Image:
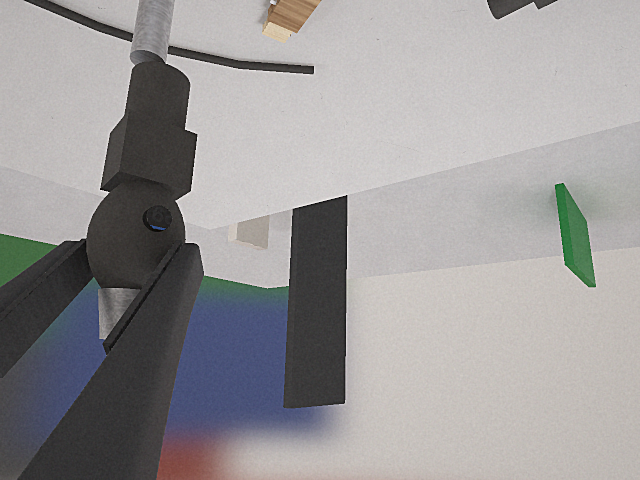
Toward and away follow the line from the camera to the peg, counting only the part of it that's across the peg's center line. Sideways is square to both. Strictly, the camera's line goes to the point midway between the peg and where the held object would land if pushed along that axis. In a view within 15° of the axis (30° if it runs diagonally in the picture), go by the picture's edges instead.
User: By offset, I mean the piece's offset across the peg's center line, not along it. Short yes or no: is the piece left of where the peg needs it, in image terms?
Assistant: No
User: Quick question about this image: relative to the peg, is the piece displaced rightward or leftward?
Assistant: It's displaced rightward.
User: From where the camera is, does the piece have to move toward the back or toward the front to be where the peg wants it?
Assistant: front
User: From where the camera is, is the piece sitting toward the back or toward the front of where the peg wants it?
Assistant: back
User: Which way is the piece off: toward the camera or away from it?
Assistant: Away from the camera, 2.2 mm.
